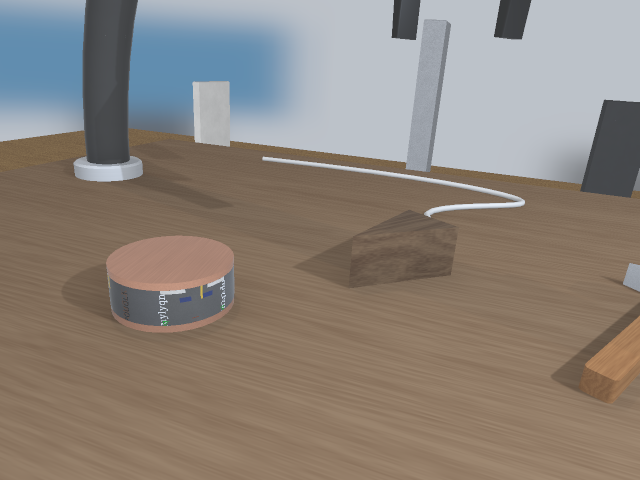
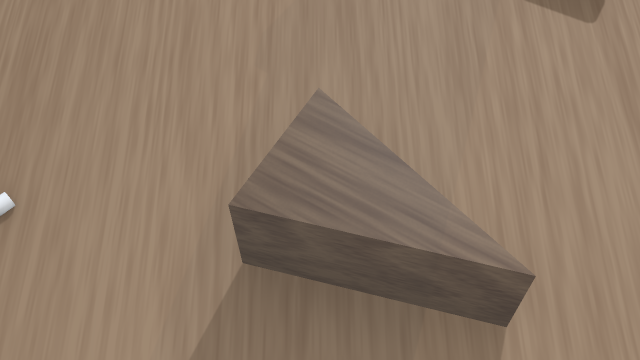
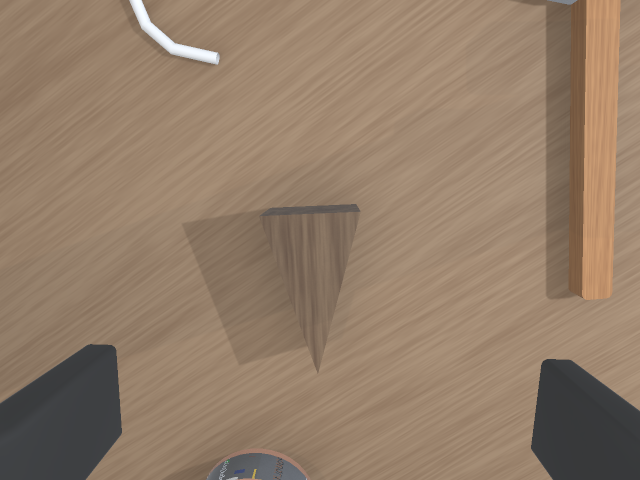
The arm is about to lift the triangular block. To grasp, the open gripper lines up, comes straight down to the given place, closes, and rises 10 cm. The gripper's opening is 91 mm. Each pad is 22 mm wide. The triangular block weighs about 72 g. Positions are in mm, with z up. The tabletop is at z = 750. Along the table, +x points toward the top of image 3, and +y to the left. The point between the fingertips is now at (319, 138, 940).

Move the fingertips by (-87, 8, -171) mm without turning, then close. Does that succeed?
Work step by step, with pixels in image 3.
Open fingertips: (247, 374) and (385, 379)
Their height above the table: 19 mm
Way in: clear.
Between the pads: nothing. They close 5 mm to the side of it.
Answer: No
